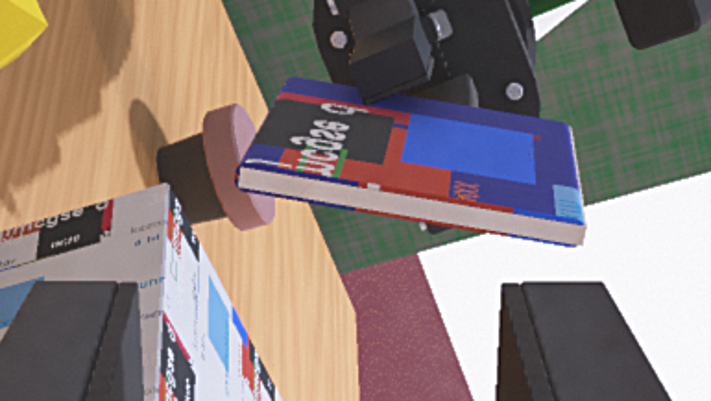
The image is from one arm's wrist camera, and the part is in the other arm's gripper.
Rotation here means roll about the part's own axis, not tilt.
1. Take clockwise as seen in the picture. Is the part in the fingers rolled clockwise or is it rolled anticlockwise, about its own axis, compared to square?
clockwise
